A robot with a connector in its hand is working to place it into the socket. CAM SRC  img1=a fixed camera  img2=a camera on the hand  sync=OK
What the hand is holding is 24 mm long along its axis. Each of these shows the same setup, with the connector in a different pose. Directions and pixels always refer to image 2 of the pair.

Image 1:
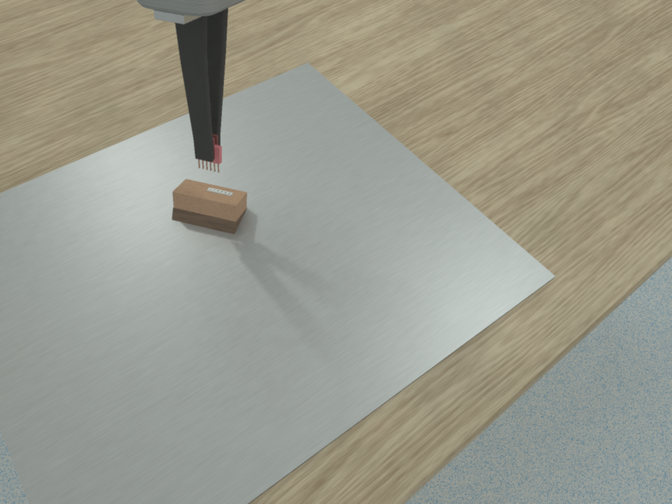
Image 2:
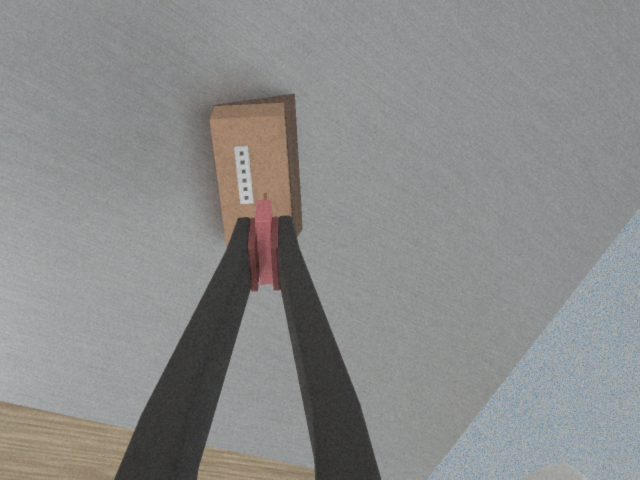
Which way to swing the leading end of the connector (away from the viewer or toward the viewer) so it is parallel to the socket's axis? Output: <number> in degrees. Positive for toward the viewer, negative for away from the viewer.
0
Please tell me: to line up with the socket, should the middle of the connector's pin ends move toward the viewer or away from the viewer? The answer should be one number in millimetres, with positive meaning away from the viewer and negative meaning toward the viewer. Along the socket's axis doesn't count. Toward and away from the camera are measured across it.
-4.1
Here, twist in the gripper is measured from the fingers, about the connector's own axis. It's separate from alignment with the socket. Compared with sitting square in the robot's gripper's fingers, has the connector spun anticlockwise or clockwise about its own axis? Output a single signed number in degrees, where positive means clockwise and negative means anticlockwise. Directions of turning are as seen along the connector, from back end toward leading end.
0

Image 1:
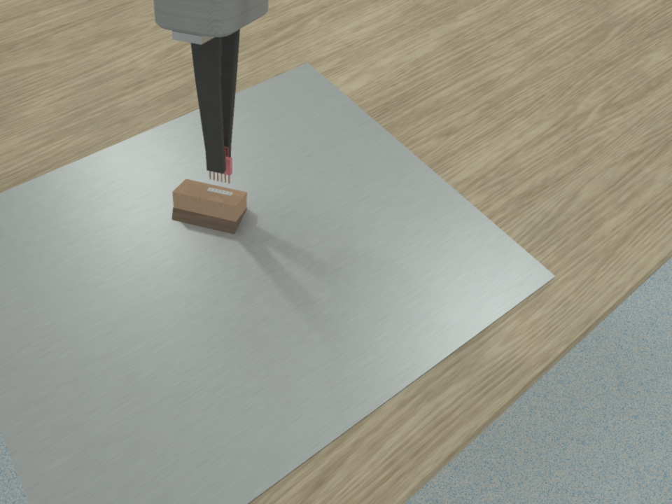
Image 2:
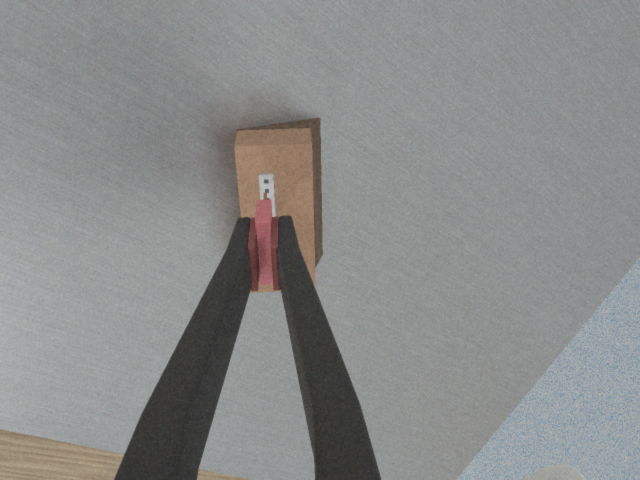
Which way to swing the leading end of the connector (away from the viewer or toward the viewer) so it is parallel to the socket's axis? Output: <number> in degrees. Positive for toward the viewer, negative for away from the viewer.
0
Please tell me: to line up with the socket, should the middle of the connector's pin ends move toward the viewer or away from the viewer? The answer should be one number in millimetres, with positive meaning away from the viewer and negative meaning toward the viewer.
0.0
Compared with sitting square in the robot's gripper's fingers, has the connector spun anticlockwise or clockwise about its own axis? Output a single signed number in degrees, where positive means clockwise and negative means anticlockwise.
0

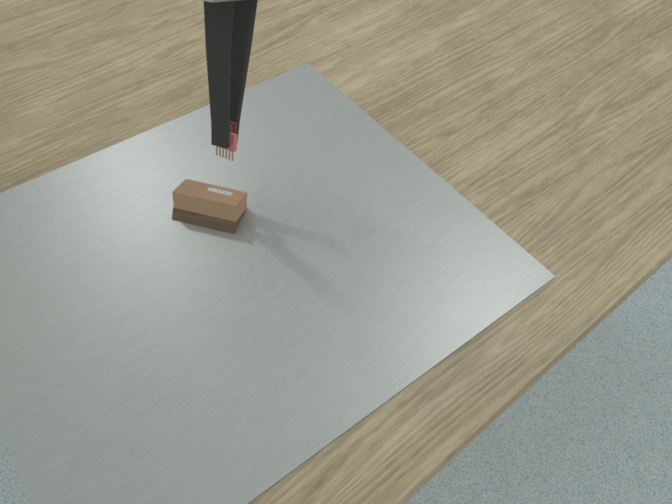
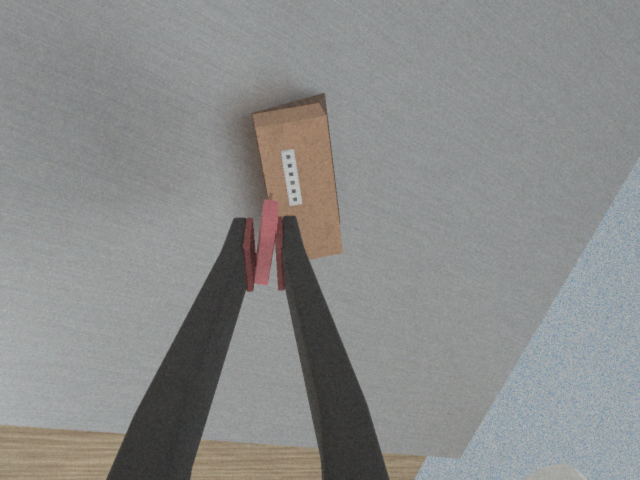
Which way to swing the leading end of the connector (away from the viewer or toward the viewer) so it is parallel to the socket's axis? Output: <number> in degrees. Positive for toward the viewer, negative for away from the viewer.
1
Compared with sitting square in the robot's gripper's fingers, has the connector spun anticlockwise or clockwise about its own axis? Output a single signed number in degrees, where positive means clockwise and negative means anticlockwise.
11

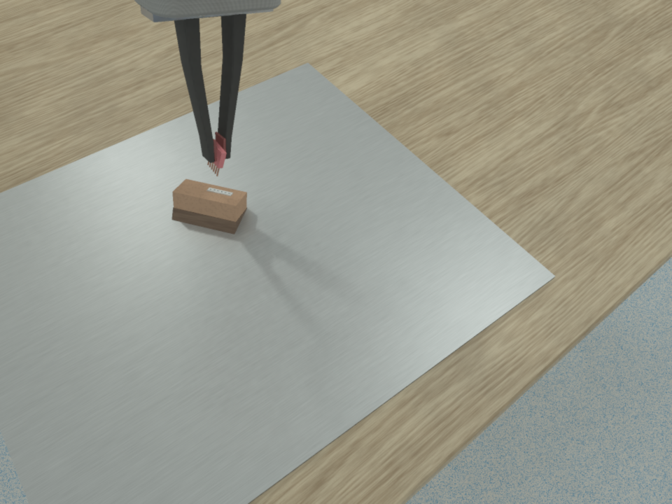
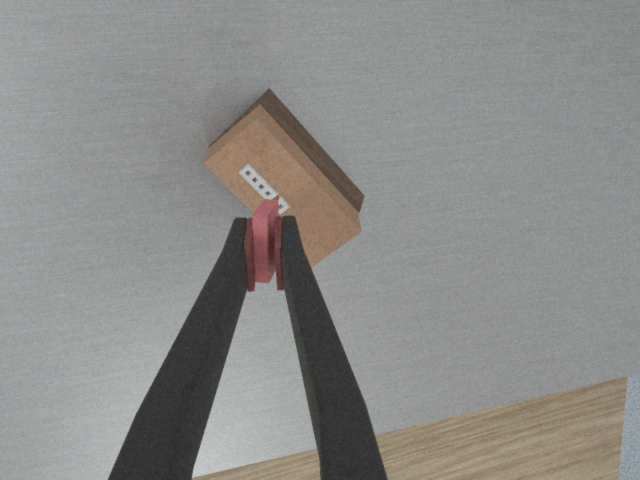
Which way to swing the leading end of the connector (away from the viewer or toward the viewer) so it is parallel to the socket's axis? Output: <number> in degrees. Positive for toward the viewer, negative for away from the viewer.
6
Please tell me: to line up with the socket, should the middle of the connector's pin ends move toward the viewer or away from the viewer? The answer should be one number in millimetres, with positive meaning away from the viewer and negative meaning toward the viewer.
-1.0
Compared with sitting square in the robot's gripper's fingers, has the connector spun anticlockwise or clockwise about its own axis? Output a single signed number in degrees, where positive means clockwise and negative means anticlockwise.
2

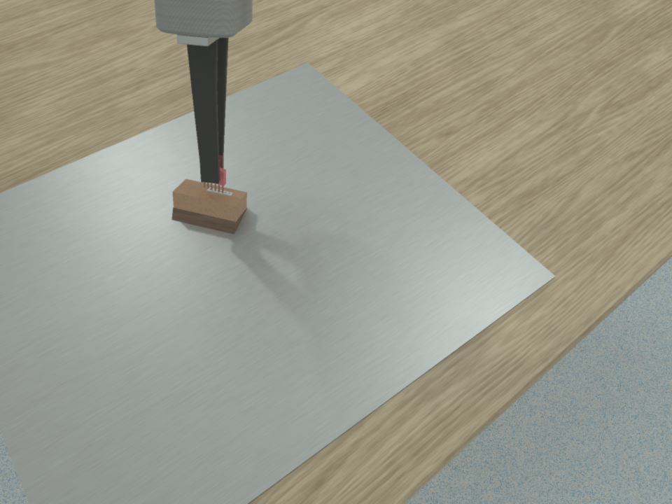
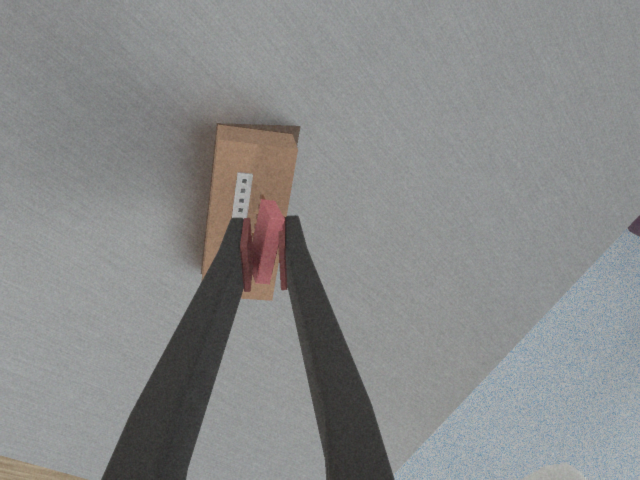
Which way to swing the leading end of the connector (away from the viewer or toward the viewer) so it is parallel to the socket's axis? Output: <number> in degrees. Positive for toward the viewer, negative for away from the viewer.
1
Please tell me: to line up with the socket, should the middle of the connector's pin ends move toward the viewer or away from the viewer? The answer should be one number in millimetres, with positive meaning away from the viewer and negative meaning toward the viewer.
-4.5
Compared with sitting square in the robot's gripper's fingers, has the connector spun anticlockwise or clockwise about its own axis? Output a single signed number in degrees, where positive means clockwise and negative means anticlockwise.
15

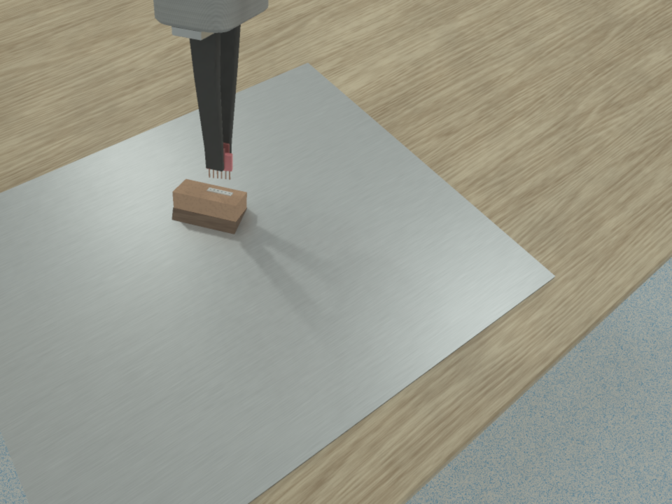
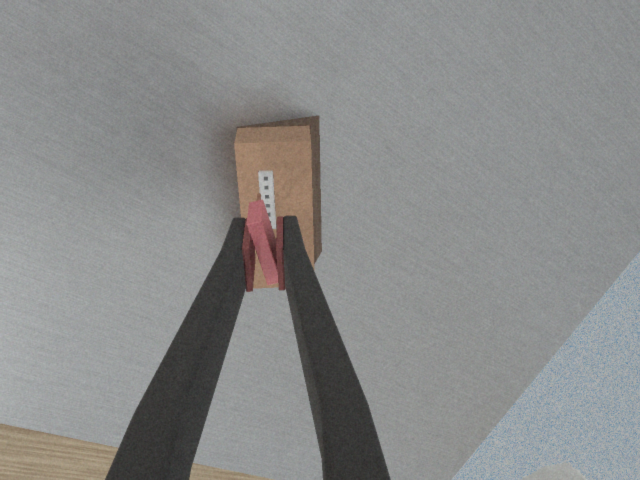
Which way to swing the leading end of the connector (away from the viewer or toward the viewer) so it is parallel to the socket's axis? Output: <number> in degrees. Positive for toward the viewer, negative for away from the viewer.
0
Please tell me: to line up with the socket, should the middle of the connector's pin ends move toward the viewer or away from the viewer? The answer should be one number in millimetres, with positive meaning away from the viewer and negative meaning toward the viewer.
0.1
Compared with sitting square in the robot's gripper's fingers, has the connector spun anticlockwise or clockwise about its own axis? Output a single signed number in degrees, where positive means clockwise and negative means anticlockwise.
-13
